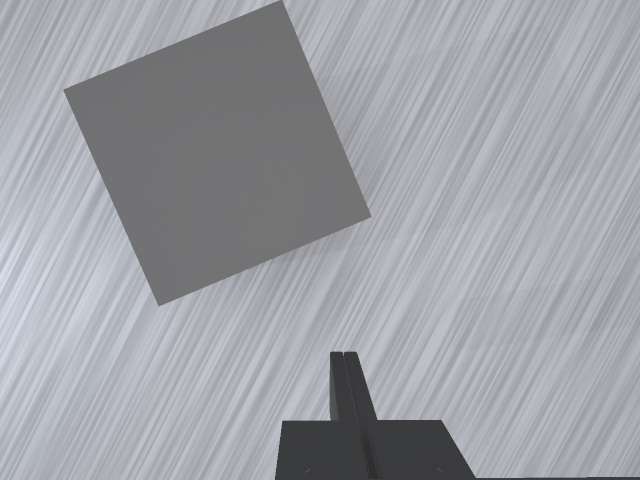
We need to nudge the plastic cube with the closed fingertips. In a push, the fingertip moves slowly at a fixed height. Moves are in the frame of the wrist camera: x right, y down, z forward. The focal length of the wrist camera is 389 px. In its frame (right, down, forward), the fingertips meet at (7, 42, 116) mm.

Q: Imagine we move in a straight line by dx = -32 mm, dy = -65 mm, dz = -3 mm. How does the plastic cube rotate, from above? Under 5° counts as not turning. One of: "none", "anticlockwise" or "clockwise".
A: none
